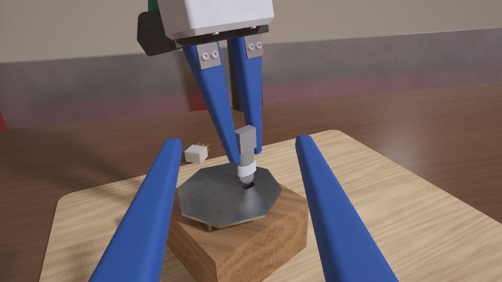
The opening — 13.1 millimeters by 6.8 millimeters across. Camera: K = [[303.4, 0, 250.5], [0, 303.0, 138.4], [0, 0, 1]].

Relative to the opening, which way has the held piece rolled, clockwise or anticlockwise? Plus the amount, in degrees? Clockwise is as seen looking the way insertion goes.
Can't tell exactly from this view: probably between 7.0° clockwise and 22.0° anticlockwise. A closer look or another angle would help.
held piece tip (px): (247, 182)
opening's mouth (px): (248, 185)
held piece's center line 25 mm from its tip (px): (246, 158)
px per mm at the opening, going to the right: 1.1
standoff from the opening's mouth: 3 mm
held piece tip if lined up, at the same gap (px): (248, 182)
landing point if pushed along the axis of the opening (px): (247, 185)
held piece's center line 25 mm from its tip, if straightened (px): (246, 158)
